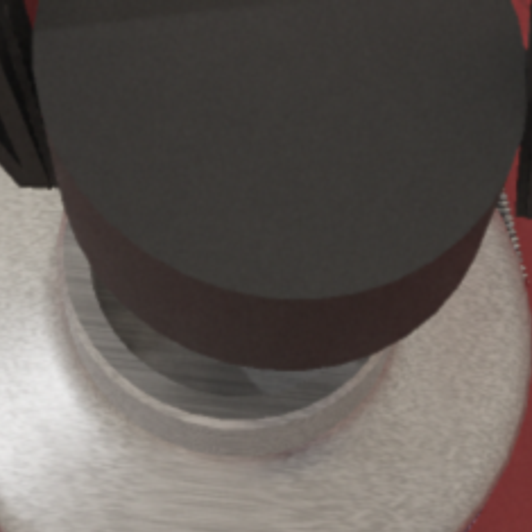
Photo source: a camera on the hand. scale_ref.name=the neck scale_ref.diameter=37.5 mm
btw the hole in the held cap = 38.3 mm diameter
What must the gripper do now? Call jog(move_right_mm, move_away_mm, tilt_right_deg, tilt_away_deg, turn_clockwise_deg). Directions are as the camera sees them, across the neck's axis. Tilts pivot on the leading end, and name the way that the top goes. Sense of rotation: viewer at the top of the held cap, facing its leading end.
jog(-4.0, -1.9, 0, 0, 0)
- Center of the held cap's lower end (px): (279, 163)
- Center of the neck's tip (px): (235, 258)
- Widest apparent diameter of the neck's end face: 340 px
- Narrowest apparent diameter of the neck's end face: 314 px
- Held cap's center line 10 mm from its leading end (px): (283, 113)
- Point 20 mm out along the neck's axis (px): (236, 176)
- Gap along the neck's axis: 20 mm
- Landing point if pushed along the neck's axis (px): (272, 245)
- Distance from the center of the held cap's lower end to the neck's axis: 4 mm
